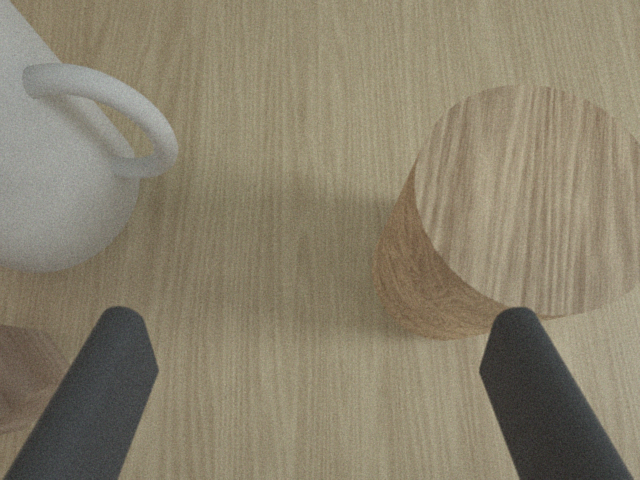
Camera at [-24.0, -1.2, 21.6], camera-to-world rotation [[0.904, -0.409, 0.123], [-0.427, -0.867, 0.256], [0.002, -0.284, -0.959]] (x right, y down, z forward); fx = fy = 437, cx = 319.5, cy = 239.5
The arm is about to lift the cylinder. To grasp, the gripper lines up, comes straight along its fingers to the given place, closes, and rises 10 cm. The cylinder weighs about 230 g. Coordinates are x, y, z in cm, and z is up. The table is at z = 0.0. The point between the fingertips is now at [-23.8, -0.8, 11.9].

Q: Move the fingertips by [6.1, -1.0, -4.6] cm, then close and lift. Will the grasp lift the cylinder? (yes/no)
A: no

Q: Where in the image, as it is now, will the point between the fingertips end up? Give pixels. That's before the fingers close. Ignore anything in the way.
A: [500, 298]

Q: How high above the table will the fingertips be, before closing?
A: 7.3 cm

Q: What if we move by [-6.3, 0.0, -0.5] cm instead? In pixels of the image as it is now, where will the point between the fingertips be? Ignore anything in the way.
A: [46, 478]

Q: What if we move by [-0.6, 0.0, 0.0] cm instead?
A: [293, 357]

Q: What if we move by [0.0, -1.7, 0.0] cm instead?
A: [355, 423]

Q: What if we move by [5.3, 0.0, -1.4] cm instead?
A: [501, 259]

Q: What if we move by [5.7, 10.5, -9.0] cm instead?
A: [332, 104]

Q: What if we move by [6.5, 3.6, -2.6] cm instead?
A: [456, 150]
